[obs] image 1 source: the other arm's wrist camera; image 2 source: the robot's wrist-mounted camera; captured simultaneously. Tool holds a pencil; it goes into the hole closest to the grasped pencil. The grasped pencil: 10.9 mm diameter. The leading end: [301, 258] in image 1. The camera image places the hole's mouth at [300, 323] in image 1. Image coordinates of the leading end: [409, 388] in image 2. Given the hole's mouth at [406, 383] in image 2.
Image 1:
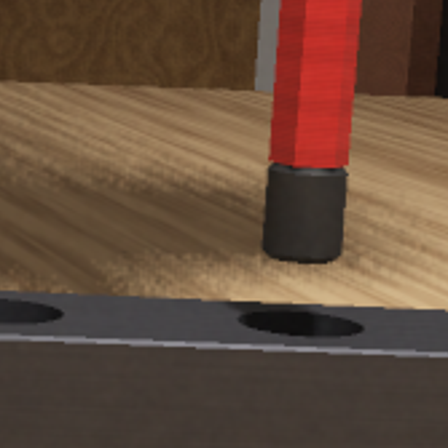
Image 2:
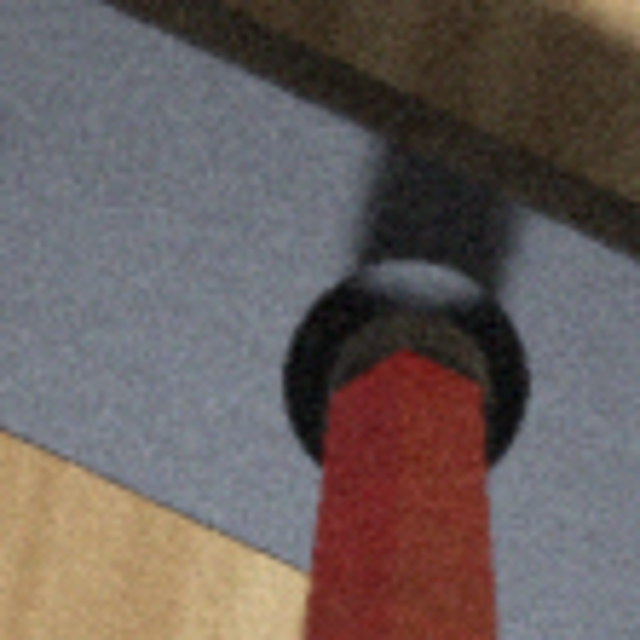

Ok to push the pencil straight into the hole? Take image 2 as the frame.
Yes. It's lined up and straight, so slide it straight in.
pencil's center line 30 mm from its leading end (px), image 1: [318, 37]
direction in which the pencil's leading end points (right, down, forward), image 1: [-0.07, 0.98, 0.20]
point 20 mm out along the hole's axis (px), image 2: [404, 448]
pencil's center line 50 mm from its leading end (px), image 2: [406, 584]
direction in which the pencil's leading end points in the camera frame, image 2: [0.01, -0.22, 0.98]
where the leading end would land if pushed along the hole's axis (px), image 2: [410, 362]
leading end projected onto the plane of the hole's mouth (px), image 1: [296, 321]
